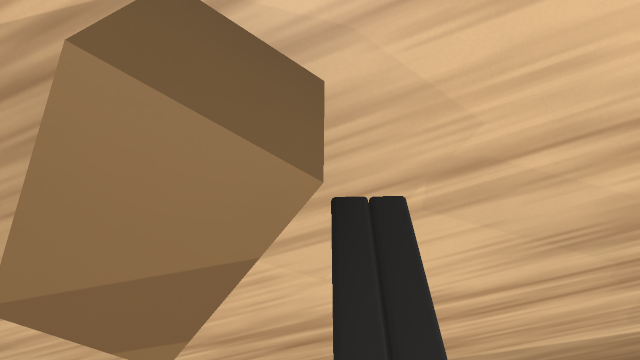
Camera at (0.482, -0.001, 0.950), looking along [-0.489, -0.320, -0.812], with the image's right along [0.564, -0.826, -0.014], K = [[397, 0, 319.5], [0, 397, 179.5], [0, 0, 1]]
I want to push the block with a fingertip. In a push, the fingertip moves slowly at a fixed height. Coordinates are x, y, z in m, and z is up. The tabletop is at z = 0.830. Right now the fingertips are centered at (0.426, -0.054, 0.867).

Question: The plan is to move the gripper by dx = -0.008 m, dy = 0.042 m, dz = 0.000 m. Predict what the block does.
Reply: It slides, and turns counterclockwise by about 25° (seen from above).

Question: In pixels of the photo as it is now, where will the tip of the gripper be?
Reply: (220, 178)

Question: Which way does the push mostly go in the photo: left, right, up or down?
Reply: left
